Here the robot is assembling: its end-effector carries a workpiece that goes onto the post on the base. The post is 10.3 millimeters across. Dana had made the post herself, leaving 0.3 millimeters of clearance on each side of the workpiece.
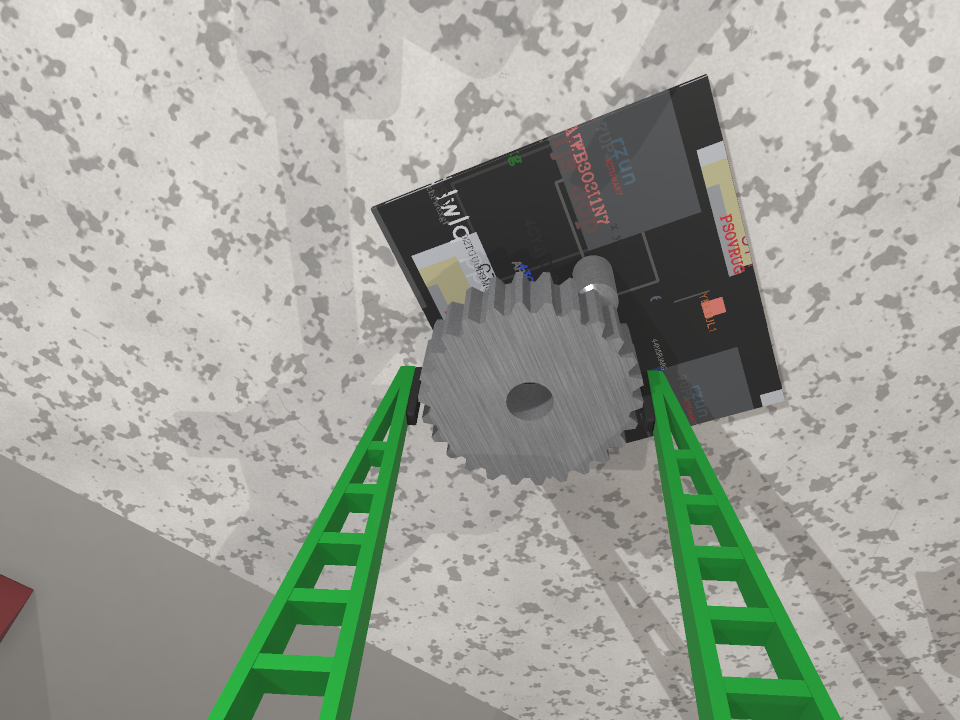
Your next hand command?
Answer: Shift the workpiece 17.2 mm right and 14.2 mm to the near side. Then guide it straight on.

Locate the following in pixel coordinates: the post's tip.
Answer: (597, 306)

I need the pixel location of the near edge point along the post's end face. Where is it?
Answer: (597, 295)

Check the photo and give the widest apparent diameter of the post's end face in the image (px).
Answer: 27

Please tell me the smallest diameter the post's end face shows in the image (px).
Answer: 23

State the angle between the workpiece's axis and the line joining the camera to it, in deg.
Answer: 33

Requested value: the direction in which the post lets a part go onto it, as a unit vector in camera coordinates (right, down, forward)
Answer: [0.07, -0.54, 0.84]

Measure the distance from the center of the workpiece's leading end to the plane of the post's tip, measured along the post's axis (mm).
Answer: 2.3

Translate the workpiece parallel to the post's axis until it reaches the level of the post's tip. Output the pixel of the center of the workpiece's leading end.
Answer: (529, 361)
